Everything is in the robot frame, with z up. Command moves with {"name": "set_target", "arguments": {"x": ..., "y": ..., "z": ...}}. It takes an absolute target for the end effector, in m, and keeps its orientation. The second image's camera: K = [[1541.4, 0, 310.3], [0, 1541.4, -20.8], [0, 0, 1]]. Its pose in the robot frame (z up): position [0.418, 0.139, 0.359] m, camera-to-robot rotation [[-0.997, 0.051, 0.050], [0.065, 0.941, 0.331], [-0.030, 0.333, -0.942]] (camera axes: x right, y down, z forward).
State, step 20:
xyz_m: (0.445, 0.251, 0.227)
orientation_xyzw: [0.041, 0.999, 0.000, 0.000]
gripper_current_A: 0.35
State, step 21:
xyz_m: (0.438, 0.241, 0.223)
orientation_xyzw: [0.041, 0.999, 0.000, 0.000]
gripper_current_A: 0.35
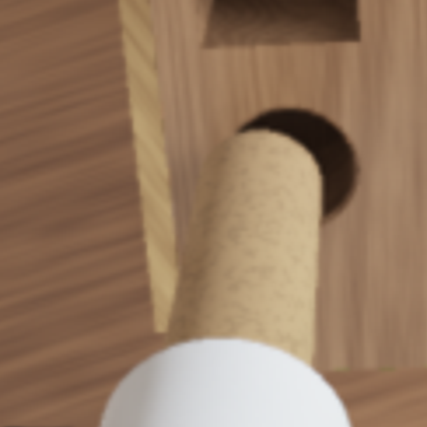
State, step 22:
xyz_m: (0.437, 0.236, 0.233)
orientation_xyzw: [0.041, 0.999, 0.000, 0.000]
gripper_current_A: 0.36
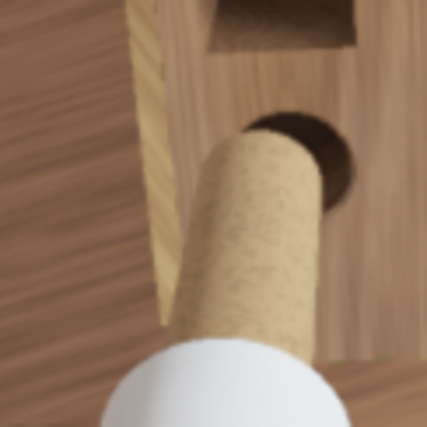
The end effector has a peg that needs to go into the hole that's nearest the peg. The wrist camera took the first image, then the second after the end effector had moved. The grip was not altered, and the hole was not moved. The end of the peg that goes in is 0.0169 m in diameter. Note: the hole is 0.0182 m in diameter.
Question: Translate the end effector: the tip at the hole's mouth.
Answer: {"name": "set_target", "arguments": {"x": 0.434, "y": 0.241, "z": 0.221}}
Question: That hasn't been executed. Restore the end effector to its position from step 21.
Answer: {"name": "set_target", "arguments": {"x": 0.438, "y": 0.241, "z": 0.223}}
